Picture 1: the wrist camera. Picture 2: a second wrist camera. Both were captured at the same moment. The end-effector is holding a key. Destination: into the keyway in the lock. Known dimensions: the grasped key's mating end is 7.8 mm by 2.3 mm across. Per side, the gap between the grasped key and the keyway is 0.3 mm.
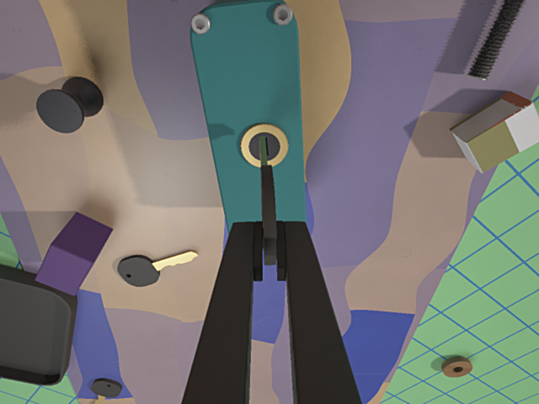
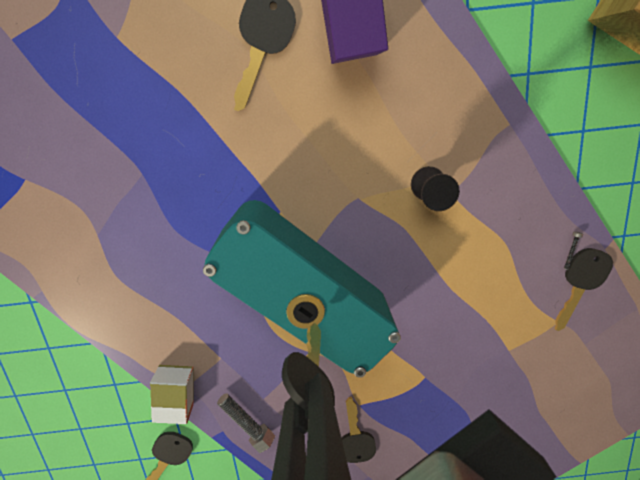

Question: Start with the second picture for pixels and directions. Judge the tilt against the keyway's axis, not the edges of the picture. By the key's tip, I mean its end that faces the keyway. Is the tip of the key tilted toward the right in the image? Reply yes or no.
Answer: yes
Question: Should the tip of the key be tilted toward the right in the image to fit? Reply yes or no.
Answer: no
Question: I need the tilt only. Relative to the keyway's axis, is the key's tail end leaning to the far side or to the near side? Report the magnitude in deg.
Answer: 1° to the near side
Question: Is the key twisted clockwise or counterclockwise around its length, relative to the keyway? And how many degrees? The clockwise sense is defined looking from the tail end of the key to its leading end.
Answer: 5° clockwise
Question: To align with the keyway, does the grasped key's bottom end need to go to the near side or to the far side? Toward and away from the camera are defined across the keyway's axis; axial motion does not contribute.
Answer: Near side
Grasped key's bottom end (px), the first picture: (262, 141)
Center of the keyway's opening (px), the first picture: (264, 147)
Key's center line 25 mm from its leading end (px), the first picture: (264, 174)
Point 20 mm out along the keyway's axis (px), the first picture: (264, 168)
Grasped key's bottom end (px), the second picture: (314, 325)
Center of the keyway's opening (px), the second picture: (305, 312)
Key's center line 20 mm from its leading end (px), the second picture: (312, 346)
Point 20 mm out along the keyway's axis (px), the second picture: (306, 332)
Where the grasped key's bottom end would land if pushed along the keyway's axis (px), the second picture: (314, 317)
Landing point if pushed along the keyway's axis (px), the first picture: (262, 134)
